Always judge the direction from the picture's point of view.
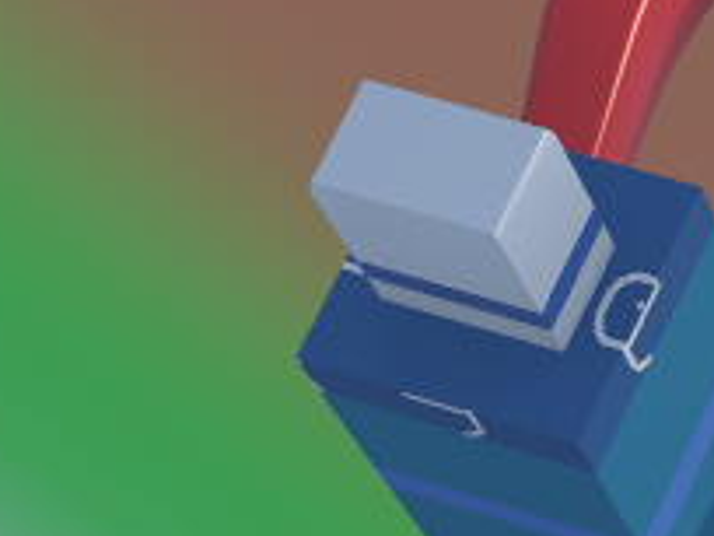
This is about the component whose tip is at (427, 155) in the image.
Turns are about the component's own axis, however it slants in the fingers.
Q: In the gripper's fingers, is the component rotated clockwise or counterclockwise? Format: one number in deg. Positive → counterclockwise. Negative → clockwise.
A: -11
